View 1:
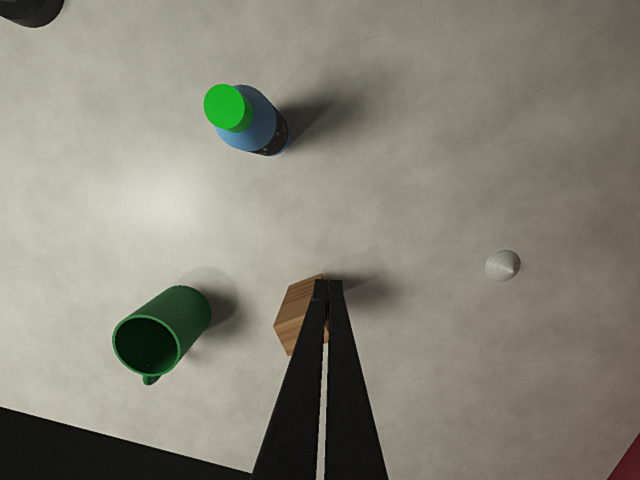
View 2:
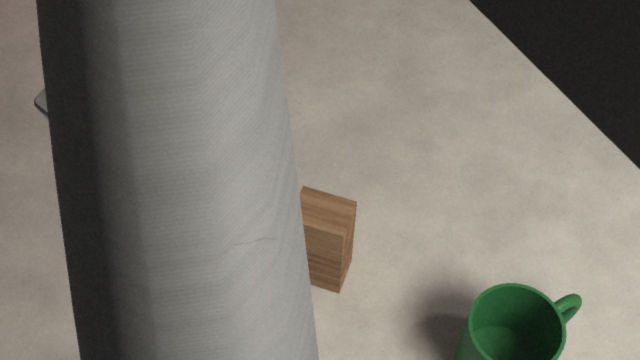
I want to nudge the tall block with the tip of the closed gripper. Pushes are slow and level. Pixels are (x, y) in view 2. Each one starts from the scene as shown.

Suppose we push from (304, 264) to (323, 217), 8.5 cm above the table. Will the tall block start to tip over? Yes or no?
Yes

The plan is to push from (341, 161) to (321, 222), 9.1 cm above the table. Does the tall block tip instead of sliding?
Yes
